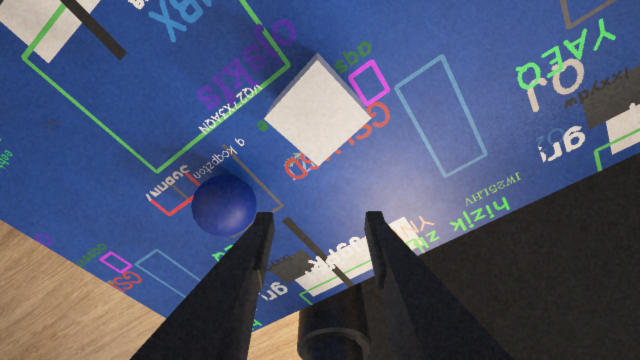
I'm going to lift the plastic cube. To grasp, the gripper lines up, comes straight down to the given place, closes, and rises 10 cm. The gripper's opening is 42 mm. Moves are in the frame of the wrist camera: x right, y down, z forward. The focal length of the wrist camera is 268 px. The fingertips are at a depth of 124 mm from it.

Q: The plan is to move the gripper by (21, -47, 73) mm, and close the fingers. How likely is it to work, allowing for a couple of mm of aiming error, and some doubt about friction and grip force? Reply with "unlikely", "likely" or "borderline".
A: unlikely

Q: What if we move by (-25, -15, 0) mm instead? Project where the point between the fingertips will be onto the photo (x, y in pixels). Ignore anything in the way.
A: (265, 189)

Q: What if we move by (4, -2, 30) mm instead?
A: (327, 208)

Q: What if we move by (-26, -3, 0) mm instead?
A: (263, 214)

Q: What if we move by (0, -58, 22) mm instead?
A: (319, 108)

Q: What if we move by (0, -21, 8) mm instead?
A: (319, 175)

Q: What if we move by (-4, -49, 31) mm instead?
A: (313, 127)

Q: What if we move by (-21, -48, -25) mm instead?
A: (262, 101)

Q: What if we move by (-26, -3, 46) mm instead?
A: (278, 205)
